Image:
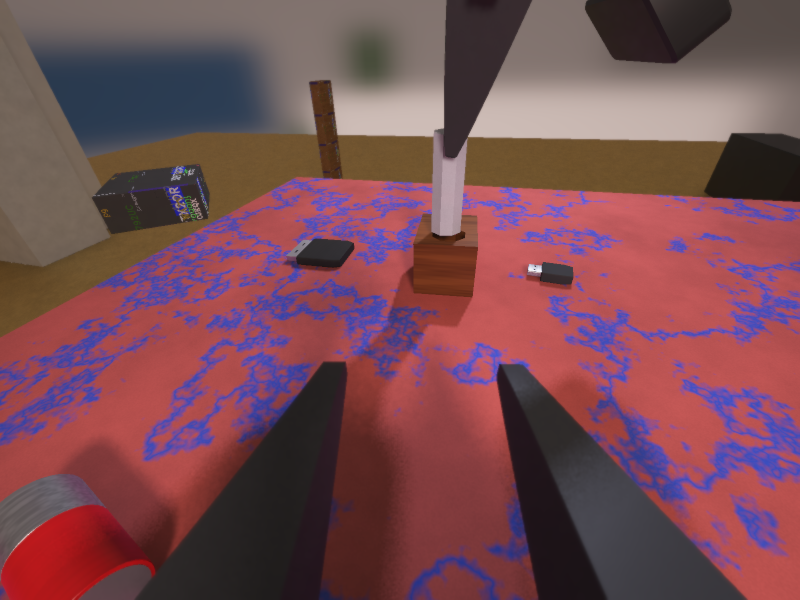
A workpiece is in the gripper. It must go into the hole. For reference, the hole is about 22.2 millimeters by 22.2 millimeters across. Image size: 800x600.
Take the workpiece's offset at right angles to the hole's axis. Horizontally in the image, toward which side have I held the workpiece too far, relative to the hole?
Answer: The left.

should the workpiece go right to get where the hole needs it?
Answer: yes

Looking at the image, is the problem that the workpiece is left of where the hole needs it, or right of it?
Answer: It's left of it.
